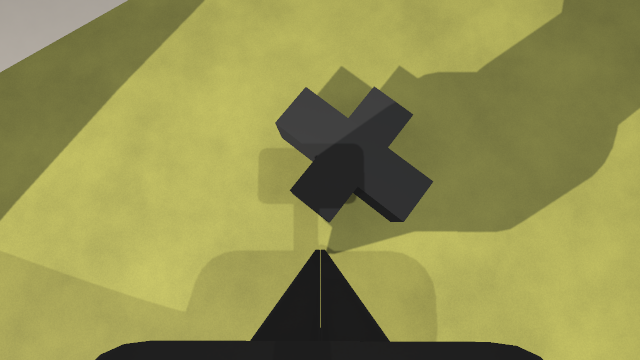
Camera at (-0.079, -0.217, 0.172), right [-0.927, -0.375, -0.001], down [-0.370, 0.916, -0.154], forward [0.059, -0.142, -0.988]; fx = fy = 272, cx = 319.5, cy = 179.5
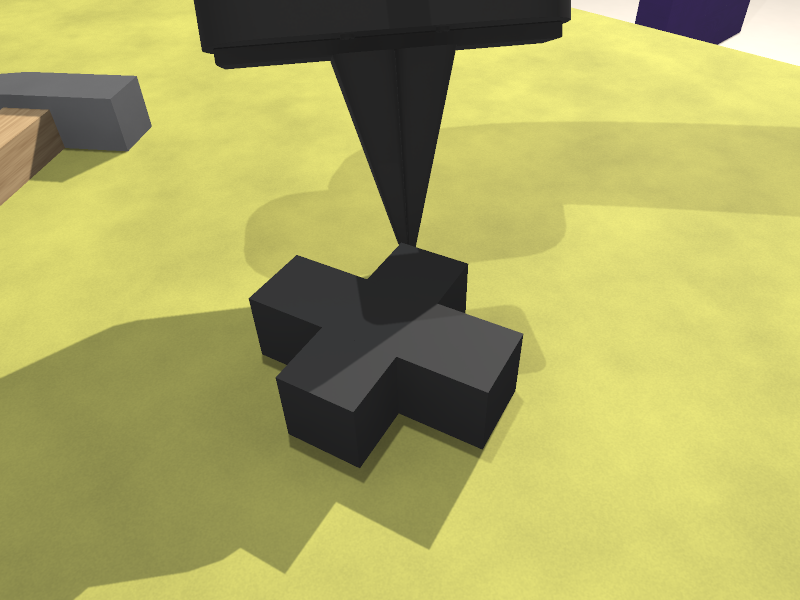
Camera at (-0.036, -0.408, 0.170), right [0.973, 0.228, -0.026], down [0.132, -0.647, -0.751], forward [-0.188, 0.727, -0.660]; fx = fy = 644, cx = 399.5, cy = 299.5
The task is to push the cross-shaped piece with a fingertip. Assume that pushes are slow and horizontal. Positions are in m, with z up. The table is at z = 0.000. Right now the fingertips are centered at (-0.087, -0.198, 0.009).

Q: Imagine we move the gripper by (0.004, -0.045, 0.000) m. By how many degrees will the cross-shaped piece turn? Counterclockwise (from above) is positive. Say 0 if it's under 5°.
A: 0
